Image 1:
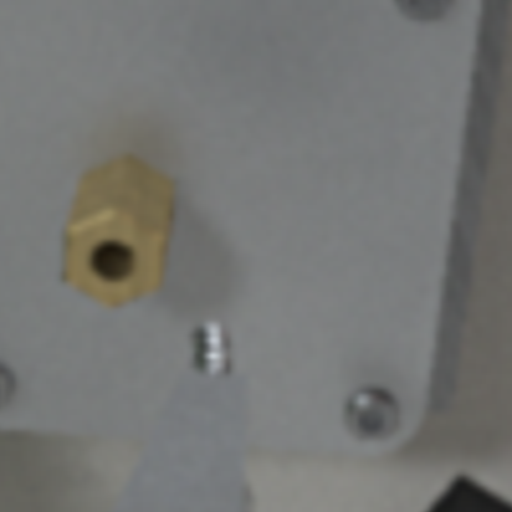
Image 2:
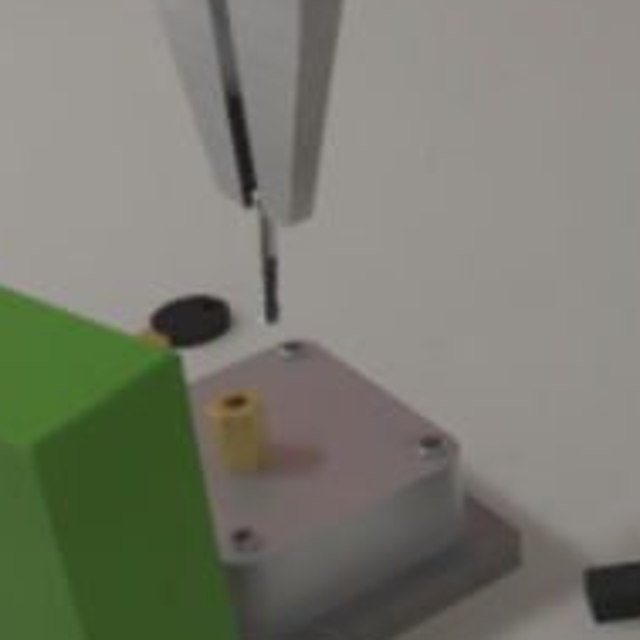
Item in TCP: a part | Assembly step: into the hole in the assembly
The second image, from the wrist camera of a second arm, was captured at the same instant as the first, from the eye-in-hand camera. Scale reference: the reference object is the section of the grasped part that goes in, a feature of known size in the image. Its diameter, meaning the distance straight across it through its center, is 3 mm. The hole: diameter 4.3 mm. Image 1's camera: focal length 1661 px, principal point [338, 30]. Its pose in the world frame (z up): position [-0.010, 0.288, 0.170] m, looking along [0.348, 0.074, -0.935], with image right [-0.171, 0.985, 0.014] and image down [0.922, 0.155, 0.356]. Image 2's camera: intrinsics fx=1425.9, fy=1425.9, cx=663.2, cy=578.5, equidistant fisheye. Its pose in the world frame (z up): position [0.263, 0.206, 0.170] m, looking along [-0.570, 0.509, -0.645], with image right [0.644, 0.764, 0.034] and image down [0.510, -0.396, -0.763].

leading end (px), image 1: [209, 337]
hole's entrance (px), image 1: [113, 261]
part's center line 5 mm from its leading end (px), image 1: [211, 370]
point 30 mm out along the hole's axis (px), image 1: [66, 460]
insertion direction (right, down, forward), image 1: [-0.01, -0.36, 0.93]
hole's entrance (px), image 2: [234, 402]
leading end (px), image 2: [270, 322]
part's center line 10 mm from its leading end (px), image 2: [268, 269]
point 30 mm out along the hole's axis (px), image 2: [211, 248]
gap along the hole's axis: 12.1 mm
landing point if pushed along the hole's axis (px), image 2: [278, 381]
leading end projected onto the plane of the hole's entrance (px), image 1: [217, 266]

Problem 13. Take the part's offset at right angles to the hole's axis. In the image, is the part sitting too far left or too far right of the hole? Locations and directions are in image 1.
Right

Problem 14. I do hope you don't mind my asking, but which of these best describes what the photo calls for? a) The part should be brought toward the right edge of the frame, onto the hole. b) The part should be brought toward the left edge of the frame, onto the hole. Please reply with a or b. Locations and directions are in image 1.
b
